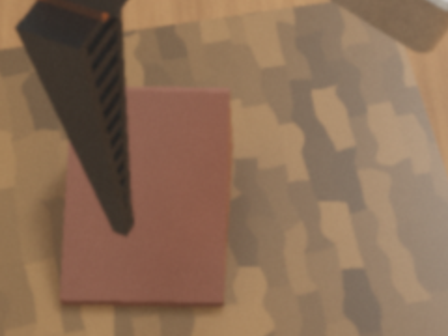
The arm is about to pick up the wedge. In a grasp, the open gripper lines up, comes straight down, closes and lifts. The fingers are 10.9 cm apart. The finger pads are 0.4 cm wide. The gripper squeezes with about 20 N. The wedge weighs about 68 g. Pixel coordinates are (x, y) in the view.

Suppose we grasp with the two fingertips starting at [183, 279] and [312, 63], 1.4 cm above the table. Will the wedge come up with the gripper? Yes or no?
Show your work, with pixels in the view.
Way in: clear.
The fingers overlap it by 0.6 cm from their tips.
They meet a corner or a slope.
That's too steep for friction to hold.
Answer: No
